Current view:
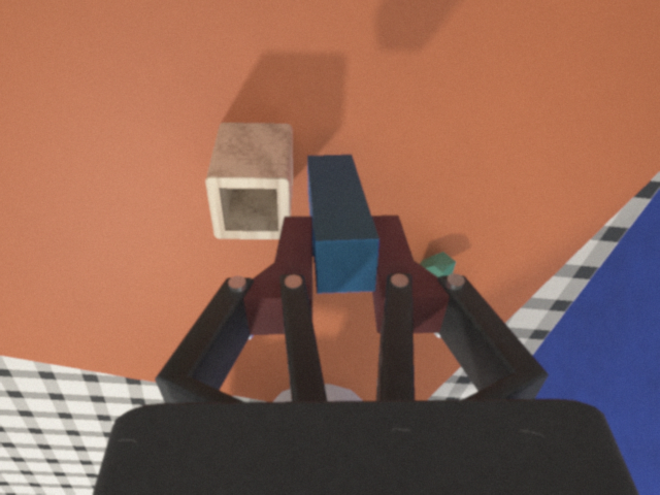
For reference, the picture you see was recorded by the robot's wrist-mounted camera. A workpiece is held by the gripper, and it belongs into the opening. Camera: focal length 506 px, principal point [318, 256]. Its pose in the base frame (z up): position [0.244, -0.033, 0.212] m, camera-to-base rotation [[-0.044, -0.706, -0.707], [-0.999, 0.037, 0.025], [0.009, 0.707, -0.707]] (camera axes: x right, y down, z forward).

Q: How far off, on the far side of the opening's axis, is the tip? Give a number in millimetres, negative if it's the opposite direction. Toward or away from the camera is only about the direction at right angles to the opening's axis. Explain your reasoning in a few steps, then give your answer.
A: Tip at [329, 175], opening at [249, 210]
Gap along the axis ≈ 3.6 mm
Pushed straight in, it lands at [329, 170]
Its miss has a component of 45.2 px toward the camera
Scale that way ≈ 1.9 px/mm
Offset = 45.2 / 1.9 = 23.8 mm
Answer: -23.8
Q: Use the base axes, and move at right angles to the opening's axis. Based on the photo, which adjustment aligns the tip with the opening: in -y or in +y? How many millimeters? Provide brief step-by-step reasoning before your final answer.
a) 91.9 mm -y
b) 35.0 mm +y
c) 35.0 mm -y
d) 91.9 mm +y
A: Move right ≈ -32.2 mm, along [-0.13, -0.99, 0.00]
Move away from the camera ≈ 23.8 mm, along [-0.99, 0.13, 0.00]
y: -32.2 × -0.99 + 23.8 × 0.13 = 35.0 mm
Answer: b
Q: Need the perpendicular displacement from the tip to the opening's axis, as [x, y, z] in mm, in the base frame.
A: [-19.4, 35.0, 0.0]
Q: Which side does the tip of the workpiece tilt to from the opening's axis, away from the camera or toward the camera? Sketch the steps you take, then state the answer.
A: Tip at [329, 175]
50 mm back along its center line: [340, 235]
If it were straight, that would be at [333, 265]
The difference has a component of 27.5 px toward the camera
At about 2.24 px/mm, that's 27.5 / 2.24 = 12.3 mm
Its back end leans asin(12.3 / 50) = 14° that way, so its tip points away from the camera
Answer: away
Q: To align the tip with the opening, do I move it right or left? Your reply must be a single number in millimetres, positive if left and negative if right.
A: 32.2
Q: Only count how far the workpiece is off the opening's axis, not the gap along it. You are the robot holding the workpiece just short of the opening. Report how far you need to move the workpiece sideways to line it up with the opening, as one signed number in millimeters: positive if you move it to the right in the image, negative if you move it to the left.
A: -32.2 mm
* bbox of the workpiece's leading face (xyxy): [307, 153, 351, 196]
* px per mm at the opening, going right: 2.3
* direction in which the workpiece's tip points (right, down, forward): [-0.05, -0.51, 0.86]
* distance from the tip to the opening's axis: 40.0 mm
